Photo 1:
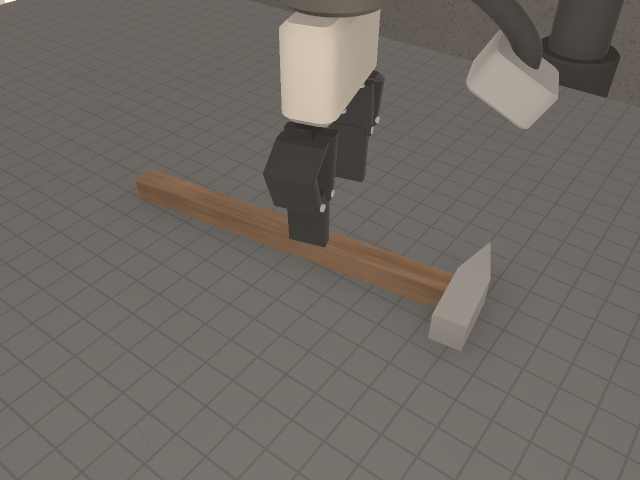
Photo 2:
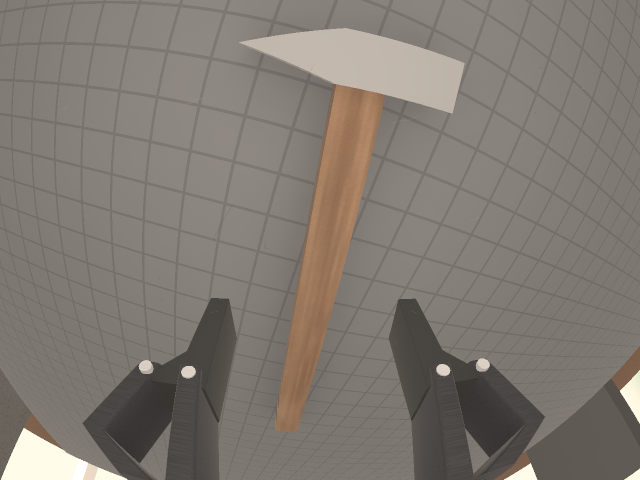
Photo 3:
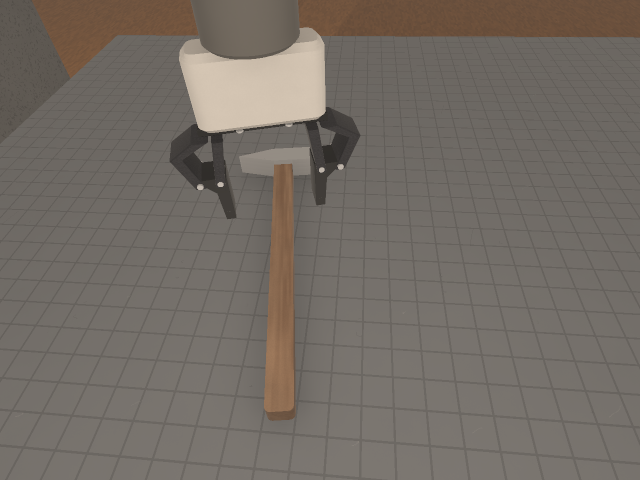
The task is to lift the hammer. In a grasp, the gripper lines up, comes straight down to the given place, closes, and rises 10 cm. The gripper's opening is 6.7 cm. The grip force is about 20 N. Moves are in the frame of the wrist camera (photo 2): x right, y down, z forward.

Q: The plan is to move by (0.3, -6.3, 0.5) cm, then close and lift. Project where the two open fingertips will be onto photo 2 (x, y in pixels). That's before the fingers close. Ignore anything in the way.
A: (242, 169) and (397, 172)

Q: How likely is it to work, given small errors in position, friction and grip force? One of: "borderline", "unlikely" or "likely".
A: likely

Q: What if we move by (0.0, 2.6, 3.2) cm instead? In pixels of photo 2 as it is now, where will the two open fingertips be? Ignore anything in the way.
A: (252, 351) and (377, 350)
